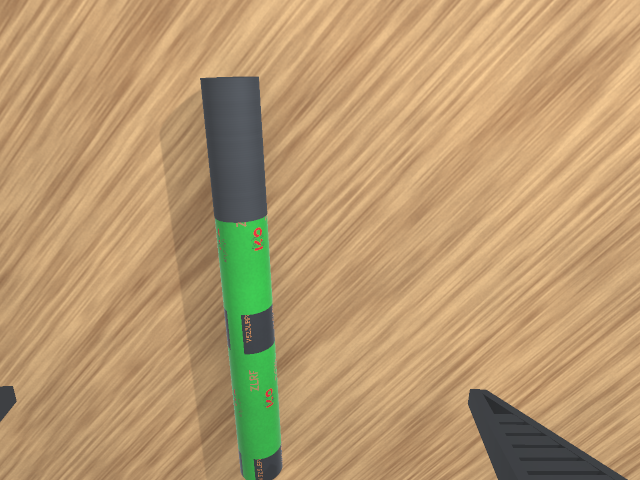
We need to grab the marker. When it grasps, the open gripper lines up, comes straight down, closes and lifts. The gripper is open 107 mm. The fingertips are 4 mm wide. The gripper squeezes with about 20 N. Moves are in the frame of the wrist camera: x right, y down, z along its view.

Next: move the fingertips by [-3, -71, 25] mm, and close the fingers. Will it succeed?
Yes

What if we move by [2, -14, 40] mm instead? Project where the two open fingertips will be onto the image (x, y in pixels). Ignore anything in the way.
[99, 309] and [435, 312]

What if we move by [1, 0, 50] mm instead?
[111, 346] and [426, 348]

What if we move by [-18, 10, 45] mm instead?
[46, 378] and [370, 380]

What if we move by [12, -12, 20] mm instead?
[105, 326] and [490, 329]
